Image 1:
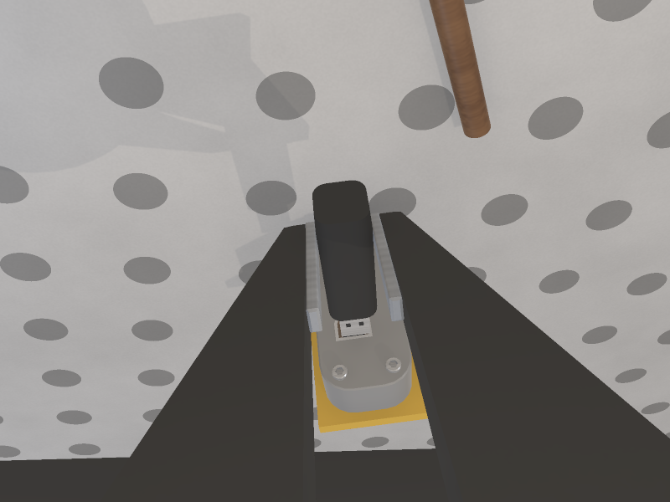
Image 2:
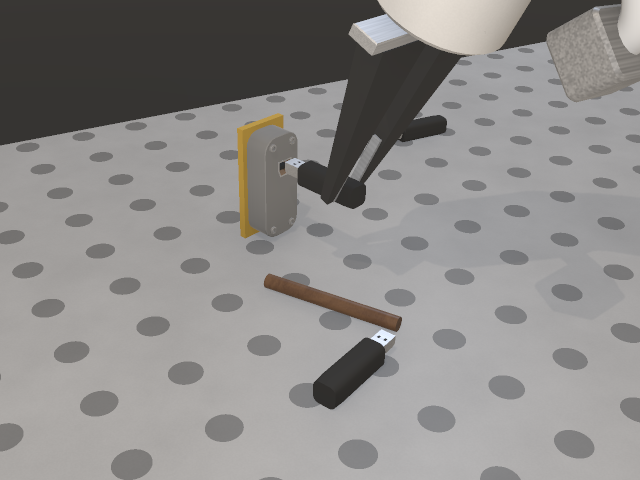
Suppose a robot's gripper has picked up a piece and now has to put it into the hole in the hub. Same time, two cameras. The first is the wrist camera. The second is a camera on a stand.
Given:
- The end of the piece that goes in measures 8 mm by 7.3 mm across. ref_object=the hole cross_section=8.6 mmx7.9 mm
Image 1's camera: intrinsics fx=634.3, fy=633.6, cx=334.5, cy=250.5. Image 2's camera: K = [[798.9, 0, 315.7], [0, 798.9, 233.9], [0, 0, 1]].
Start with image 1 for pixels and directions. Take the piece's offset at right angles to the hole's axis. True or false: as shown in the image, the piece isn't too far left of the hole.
True
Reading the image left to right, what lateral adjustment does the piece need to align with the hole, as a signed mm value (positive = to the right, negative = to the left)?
-0.6 mm
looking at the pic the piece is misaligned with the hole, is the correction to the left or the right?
to the left
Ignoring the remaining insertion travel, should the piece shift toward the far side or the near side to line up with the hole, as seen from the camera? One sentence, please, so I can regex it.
It should shift toward the far side.
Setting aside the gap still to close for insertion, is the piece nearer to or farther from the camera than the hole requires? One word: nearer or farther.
nearer
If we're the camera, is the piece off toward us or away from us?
toward us
